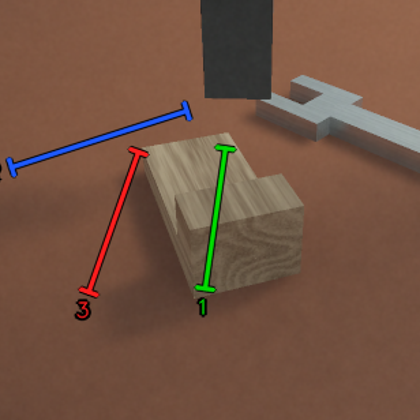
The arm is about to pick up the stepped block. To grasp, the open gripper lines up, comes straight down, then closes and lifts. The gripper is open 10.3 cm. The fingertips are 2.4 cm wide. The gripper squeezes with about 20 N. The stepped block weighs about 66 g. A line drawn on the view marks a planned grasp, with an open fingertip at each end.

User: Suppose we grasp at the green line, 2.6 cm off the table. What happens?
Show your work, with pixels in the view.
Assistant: Open fingertips: [205, 288] and [225, 148]
Way in: clear.
The fingers overlap it by 1.2 cm from their tips.
Width at the pads: 3.4 cm
Once gripped, the pads press on it head-on.
Weight: about 66 g
Center of mass: [219, 208], 3.2 cm horizontally from the middle of where it's gripped
The pads can hold that.
Answer: It's held firmly, and lifts cleanly.
